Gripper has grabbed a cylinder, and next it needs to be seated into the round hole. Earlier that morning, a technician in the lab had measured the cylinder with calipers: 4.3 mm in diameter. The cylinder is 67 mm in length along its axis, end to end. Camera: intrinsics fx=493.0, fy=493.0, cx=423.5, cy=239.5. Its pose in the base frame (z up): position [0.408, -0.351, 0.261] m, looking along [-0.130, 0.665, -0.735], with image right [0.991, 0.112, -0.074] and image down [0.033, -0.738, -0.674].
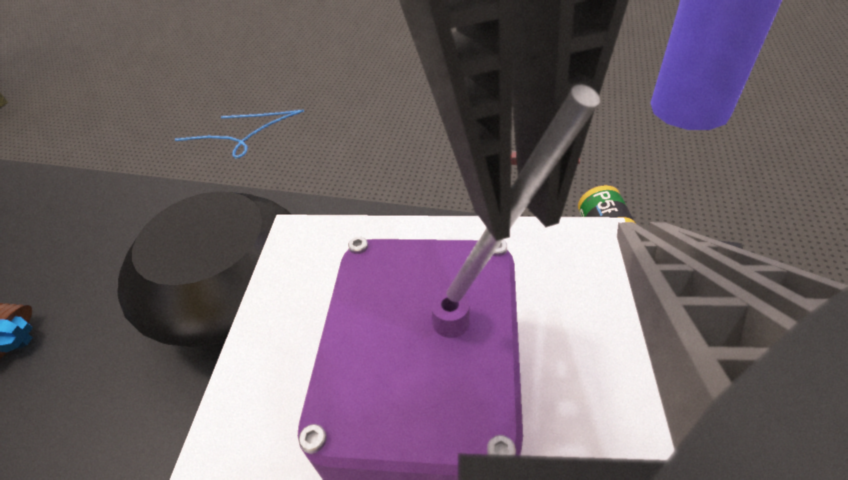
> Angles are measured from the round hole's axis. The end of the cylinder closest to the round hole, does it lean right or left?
It leans left.
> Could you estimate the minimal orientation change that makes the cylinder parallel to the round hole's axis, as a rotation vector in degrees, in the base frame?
[-9, -18, 0]
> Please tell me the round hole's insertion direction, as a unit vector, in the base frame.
[0.00, 0.00, -1.00]
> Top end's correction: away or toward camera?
away
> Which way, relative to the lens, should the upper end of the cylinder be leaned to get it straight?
Away from the lens
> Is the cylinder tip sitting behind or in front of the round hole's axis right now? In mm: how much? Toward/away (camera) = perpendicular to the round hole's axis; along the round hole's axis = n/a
In front, 3 mm
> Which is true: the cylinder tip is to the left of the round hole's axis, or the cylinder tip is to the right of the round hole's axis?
Right
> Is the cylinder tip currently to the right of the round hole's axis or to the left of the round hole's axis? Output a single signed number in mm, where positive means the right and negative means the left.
1
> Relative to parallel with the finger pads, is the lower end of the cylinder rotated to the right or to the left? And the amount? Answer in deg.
Left, 13 degrees
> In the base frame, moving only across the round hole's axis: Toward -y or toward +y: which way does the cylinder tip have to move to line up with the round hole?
+y
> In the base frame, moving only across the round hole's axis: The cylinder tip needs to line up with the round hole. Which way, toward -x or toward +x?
-x
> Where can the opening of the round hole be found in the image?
(450, 304)
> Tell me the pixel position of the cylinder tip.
(454, 294)
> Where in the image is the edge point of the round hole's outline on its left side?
(441, 304)
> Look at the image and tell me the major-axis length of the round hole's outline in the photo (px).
18 px
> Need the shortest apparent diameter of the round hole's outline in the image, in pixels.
15 px
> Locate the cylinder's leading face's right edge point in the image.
(462, 294)
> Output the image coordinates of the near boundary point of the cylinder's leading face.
(454, 301)
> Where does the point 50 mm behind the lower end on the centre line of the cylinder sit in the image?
(536, 170)
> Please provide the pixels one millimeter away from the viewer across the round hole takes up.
3.0
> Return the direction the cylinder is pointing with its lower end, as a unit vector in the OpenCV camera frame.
[-0.23, 0.51, 0.83]
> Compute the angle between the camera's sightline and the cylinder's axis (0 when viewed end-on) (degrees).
30 degrees
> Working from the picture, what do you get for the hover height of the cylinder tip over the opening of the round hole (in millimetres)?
9 mm
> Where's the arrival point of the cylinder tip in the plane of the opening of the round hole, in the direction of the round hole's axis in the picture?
(455, 313)
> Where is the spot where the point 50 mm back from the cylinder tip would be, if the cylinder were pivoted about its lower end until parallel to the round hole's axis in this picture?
(447, 129)
